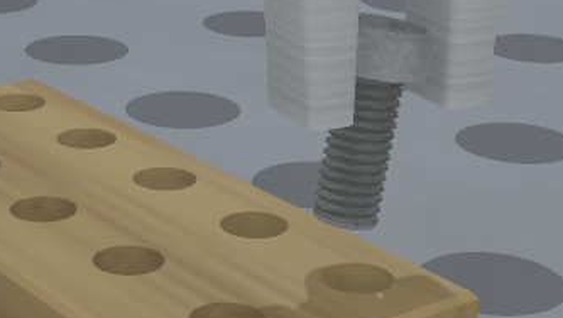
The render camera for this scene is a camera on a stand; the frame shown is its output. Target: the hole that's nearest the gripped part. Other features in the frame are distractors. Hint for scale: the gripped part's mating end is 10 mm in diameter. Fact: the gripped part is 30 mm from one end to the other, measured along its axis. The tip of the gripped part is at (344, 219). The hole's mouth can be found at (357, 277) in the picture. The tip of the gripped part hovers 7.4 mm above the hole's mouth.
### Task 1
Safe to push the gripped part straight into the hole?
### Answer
No. Tilt the gripped part's rear end 7° left and 6° towards the camera, pivoting on its tip. Shift the gripped part 2.3 mm right and 3.9 mm towards the camera. Then slide it straight in.
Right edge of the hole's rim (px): (394, 280)
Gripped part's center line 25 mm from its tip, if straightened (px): (352, 57)
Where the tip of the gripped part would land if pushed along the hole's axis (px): (341, 265)
